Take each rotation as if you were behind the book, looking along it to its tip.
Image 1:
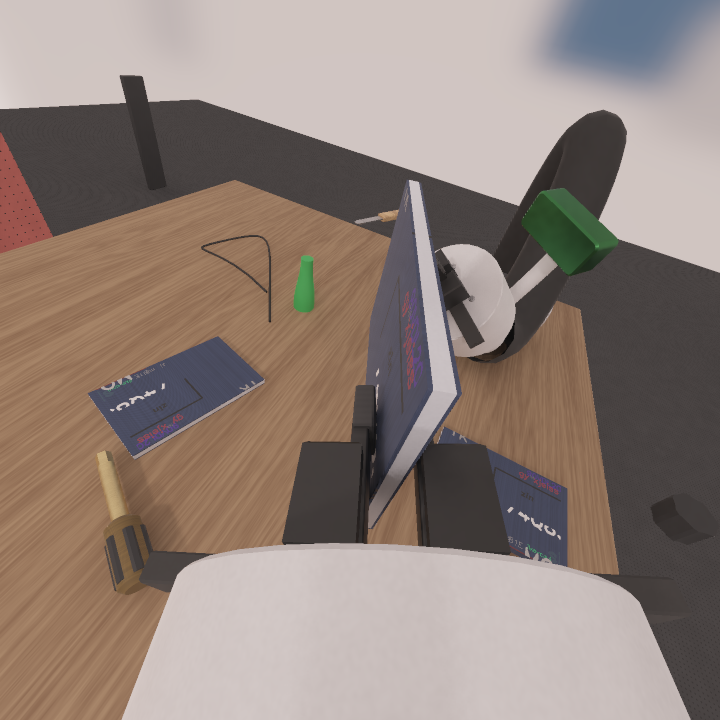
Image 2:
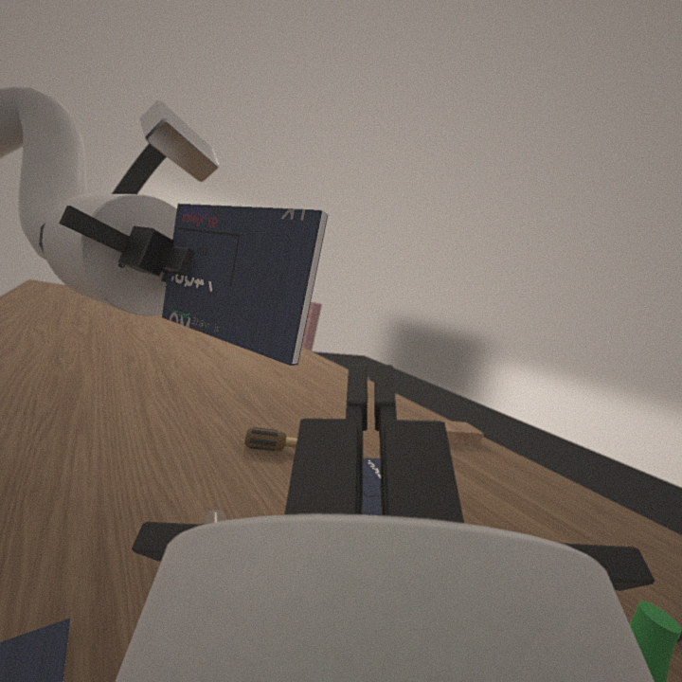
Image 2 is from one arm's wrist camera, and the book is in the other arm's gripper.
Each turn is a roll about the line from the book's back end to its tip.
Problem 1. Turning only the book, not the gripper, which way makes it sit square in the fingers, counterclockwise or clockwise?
counterclockwise

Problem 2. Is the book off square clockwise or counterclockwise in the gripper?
clockwise

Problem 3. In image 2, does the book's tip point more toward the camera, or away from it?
toward
